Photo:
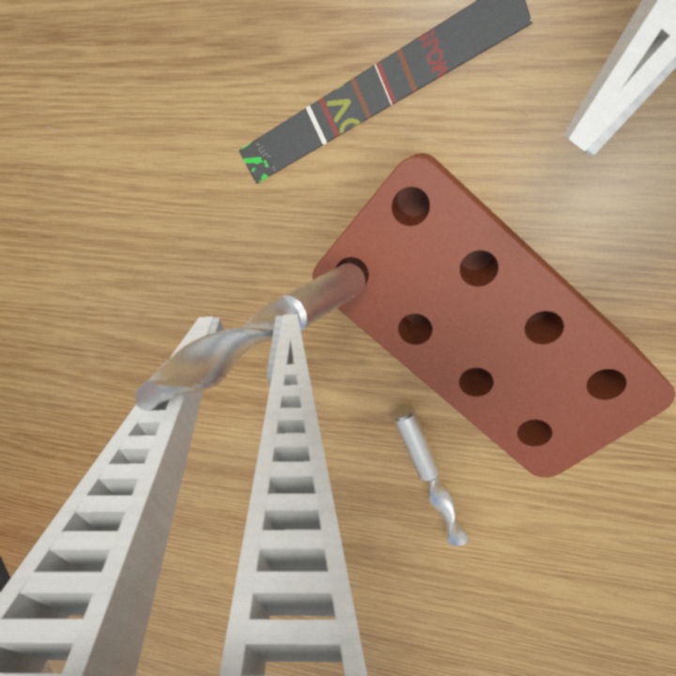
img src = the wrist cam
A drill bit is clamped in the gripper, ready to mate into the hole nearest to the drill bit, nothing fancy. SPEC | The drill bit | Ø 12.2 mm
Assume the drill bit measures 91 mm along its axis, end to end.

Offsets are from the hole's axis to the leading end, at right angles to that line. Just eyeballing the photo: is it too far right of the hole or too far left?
It's too far right.
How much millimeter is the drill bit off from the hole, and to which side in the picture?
1.1 mm to the right
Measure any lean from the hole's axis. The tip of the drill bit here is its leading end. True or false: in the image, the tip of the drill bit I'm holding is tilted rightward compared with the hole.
True
